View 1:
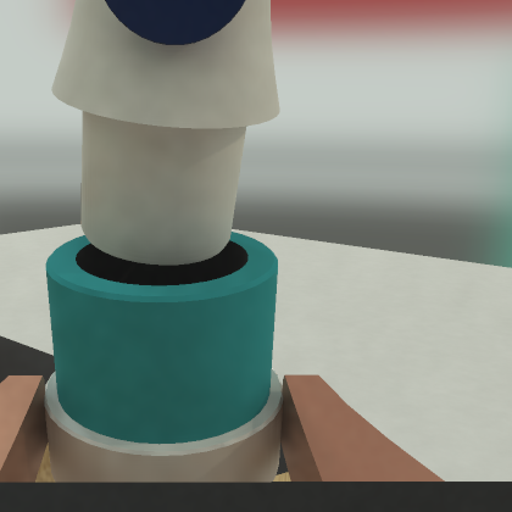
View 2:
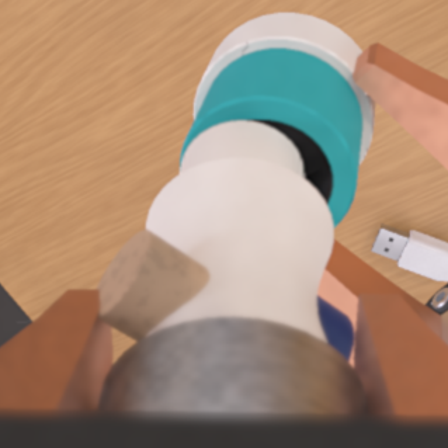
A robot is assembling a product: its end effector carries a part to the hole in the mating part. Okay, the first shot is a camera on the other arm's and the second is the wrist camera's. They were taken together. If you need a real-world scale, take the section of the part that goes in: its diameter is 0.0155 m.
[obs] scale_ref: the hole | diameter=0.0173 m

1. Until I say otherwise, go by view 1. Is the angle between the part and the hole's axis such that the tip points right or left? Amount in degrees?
left, 5°

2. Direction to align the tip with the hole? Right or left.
right

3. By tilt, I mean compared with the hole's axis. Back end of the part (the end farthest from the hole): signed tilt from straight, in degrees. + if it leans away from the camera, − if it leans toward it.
-7°

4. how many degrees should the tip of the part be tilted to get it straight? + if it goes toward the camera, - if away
+7°

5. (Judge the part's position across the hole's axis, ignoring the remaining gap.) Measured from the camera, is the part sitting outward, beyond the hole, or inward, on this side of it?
Outward

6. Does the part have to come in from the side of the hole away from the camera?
Yes
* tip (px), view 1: (155, 233)
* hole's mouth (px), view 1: (162, 254)
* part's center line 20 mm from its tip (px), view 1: (172, 23)
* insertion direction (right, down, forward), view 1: [0.01, 0.90, 0.43]
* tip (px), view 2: (242, 172)
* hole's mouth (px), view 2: (266, 179)
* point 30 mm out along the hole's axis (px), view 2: (221, 342)
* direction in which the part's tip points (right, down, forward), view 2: [0.01, -0.61, 0.79]
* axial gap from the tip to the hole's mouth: 1.3 mm
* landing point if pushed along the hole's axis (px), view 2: (243, 167)
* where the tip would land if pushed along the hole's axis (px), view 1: (155, 245)

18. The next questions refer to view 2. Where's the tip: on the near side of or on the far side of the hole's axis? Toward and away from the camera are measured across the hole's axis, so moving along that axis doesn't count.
near side

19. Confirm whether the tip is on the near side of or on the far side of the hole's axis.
near side
